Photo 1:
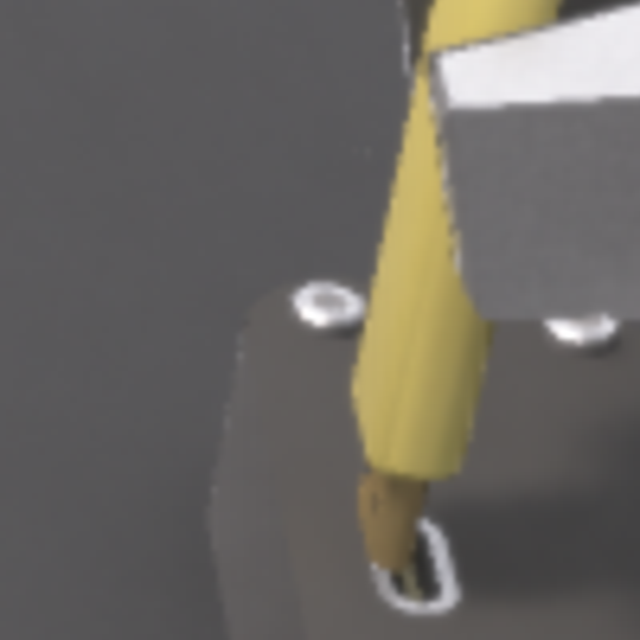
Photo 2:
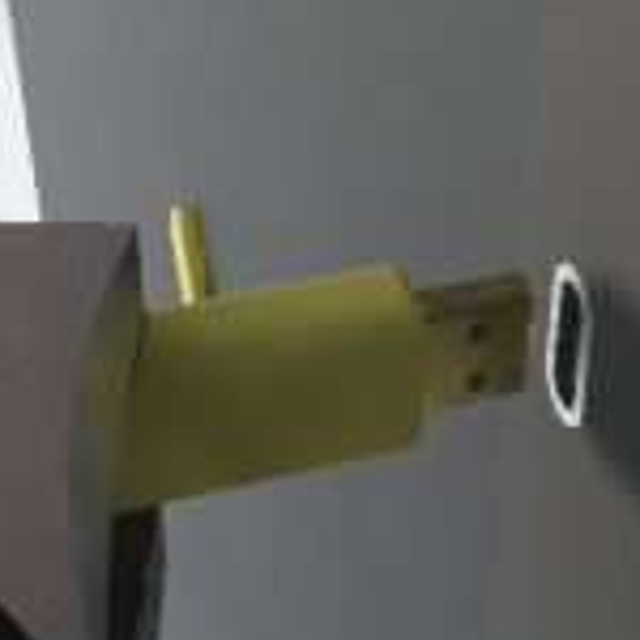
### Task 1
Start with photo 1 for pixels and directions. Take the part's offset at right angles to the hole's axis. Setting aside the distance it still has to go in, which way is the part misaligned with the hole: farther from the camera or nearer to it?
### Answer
Nearer
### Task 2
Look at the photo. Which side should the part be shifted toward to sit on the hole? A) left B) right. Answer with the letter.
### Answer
B
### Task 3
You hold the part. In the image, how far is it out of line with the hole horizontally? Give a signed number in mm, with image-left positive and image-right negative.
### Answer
+2.0 mm
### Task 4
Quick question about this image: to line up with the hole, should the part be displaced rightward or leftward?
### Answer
It should be displaced rightward.
